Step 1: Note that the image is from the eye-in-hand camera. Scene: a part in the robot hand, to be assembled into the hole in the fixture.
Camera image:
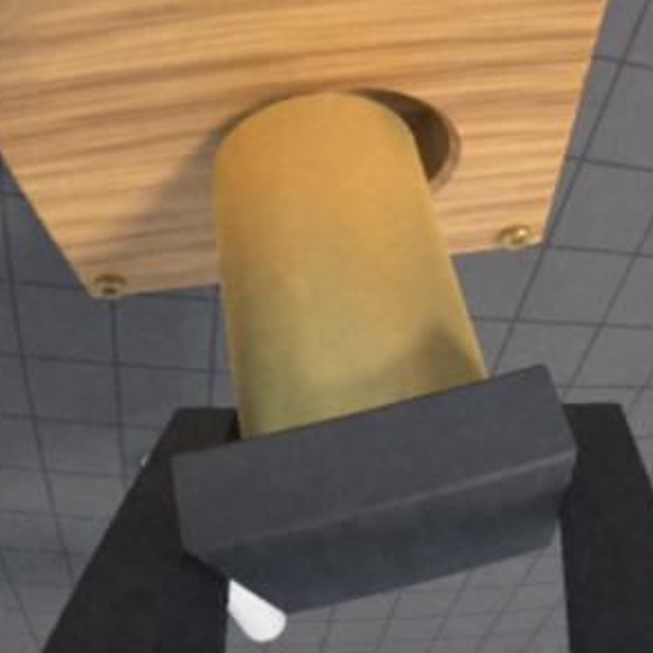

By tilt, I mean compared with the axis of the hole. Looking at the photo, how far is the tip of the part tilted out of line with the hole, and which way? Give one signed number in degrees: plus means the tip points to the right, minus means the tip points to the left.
-5°
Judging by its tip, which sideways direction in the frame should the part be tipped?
Right
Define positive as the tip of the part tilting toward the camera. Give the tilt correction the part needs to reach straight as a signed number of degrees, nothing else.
5
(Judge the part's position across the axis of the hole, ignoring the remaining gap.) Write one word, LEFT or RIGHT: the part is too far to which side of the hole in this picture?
LEFT
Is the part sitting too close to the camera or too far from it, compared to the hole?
Too close
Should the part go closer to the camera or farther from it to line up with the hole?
Farther
